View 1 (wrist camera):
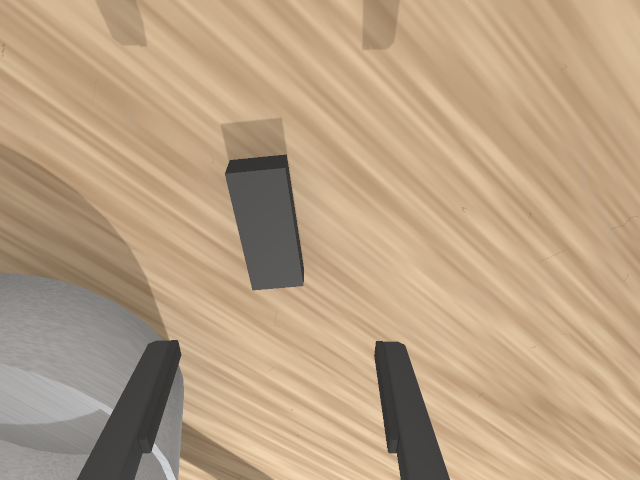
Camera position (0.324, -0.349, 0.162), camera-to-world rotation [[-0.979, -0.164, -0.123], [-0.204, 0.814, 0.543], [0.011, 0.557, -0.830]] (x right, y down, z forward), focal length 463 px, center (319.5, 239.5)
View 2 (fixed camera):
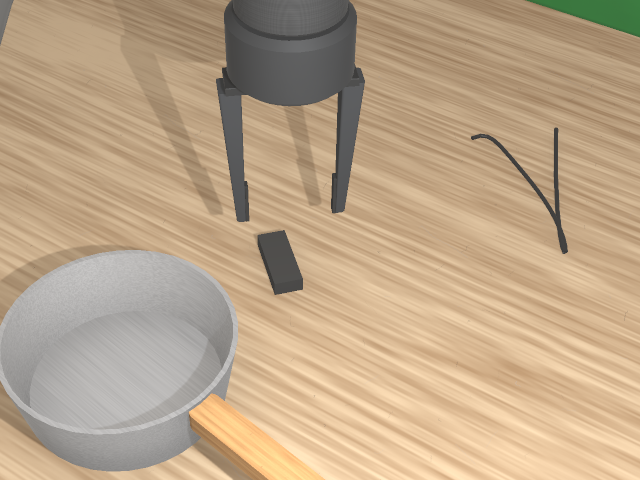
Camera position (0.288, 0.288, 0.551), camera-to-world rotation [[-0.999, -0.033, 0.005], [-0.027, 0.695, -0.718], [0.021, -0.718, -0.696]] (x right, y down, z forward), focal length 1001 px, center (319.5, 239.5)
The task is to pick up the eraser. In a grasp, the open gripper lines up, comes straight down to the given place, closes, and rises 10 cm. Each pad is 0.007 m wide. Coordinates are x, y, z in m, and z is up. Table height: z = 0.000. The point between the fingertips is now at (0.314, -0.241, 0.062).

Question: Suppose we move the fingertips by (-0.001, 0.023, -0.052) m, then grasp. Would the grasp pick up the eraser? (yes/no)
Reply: no

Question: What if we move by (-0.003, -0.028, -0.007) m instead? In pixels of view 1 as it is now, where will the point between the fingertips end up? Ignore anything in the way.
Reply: (305, 264)

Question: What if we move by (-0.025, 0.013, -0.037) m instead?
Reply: (341, 309)

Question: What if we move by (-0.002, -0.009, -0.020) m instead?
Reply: (291, 286)
